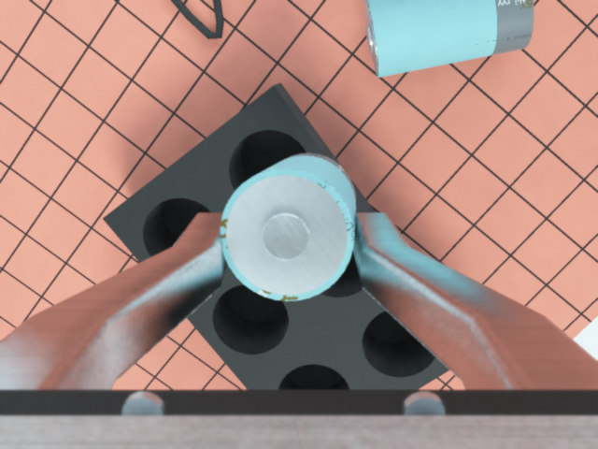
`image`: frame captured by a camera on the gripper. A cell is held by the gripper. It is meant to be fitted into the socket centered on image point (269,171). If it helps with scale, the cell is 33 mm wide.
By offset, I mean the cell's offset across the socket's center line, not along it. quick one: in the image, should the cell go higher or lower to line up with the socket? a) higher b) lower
a
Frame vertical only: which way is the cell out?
Toward the bottom
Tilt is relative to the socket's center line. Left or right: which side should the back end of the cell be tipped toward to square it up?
Right
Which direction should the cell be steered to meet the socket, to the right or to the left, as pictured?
It should be steered to the left.
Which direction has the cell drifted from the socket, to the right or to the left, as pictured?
It has drifted to the right.
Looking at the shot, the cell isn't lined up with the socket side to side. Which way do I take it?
Left
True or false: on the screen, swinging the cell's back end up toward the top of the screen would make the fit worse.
True
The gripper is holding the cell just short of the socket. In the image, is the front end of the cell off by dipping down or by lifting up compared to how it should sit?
down
